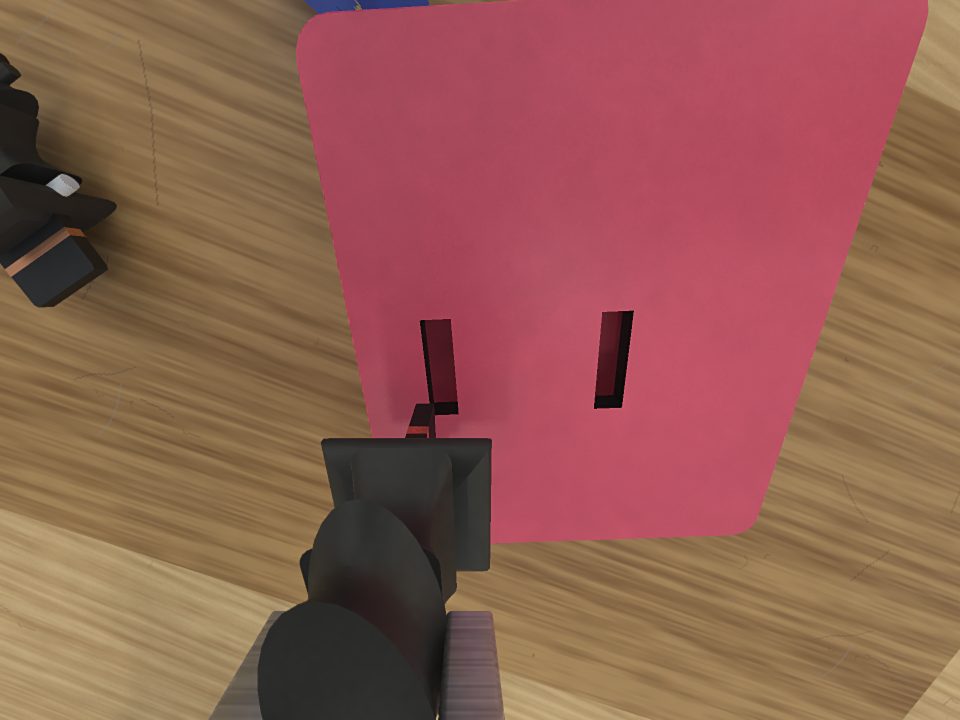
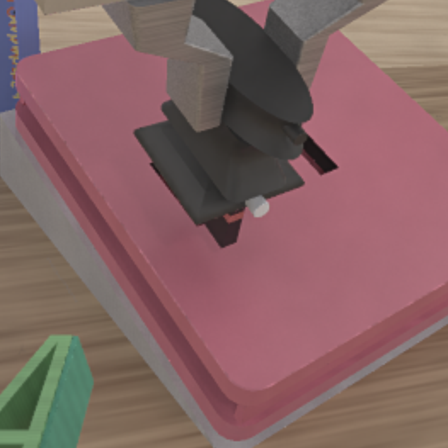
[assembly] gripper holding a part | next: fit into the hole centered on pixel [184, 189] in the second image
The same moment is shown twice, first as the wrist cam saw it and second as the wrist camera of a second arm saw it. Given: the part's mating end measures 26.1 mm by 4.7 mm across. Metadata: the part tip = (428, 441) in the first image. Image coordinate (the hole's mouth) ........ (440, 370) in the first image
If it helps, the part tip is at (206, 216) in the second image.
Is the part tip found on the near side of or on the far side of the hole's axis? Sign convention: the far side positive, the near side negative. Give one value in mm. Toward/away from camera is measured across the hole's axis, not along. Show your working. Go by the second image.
The second image: tip at (206, 216), hole at (184, 189)
The first image: tip at (428, 441), hole at (440, 370)
Let g be the gap along the axis, d the offset away from the second image's camera, and s the offset to the right in the second image
s ≈ 8.3 mm
In the second image it looks -6.6 mm out along the axis: 0.68 g + 0.73 d - 0.02 s = -6.6
In the first image it looks 20.4 mm out along the axis: 0.44 g - 0.84 d + 0.33 s = 20.4
Solving: g = 8.4 mm, d = -16.6 mm
Final answer: -16.6
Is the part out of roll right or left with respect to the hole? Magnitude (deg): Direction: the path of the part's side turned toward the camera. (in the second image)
3° left
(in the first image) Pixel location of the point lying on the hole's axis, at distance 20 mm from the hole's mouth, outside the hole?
(431, 406)
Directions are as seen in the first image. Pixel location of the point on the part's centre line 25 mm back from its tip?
(413, 511)
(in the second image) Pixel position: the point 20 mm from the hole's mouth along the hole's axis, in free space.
(192, 144)
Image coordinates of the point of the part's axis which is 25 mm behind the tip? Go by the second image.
(219, 156)
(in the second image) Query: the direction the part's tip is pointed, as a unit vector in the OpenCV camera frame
[-0.24, 0.77, 0.59]
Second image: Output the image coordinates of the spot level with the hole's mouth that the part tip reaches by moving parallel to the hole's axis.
(202, 234)
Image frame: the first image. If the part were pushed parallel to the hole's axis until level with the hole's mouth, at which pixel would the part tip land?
(432, 424)
